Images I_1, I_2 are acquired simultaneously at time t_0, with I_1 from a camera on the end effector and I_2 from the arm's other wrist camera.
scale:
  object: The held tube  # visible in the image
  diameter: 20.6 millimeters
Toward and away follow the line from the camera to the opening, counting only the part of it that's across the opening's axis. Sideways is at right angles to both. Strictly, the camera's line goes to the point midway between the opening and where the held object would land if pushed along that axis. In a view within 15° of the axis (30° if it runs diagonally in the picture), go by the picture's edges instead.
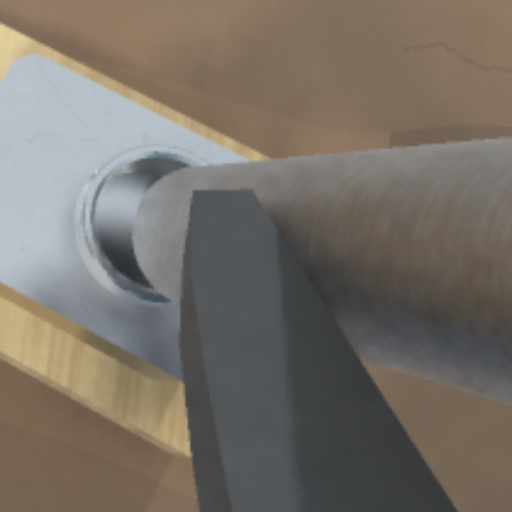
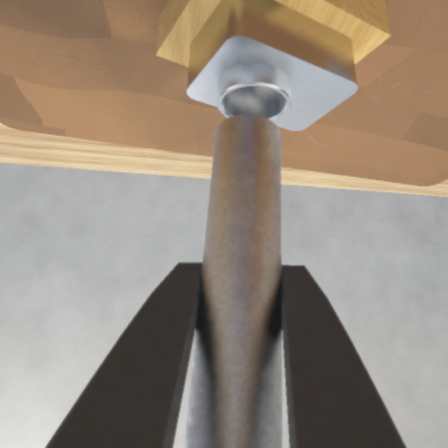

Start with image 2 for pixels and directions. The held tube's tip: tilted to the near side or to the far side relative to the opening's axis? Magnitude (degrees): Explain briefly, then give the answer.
If it were straight, the held tube would be seen about 60° from end-on
It's seen about 52° from end-on
Its rear end leans 60 - 52 = 8° to the near side, so its tip points to the far side
So: far side, 8 degrees
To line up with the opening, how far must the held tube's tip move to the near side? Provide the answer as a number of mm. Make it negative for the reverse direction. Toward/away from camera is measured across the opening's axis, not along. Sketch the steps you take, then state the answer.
Image 2: tip at (248, 135), opening at (254, 105)
Image 1: tip at (203, 237), opening at (162, 221)
Let g be the gap along the axis, d the offset away from image 2's camera, and s the offset to the right in image 2
s ≈ -2.0 mm
In image 2 it looks 9.3 mm out along the axis: 0.83 g + 0.55 d = 9.3
In image 1 it looks 4.5 mm across the axis (down is positive): -0.91 d - 0.41 s = 4.5
Solving: g = 13.9 mm, d = -4.0 mm
So: -4.0
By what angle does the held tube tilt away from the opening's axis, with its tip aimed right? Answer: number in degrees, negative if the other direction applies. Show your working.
Tip at (248, 135)
50 mm back along its center line: (240, 292)
If it were straight, that would be at (248, 299)
The difference has a component of 7.0 px left
At about 3.87 px/mm, that's 7.0 / 3.87 = 1.8 mm
Its rear end leans asin(1.8 / 50) = 2° that way, so its tip points right
So: 2
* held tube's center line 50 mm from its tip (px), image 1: (368, 254)
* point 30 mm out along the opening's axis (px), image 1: (217, 193)
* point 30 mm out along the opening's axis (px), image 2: (254, 187)
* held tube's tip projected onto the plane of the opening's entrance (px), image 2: (248, 98)
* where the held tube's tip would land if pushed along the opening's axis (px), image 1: (178, 247)
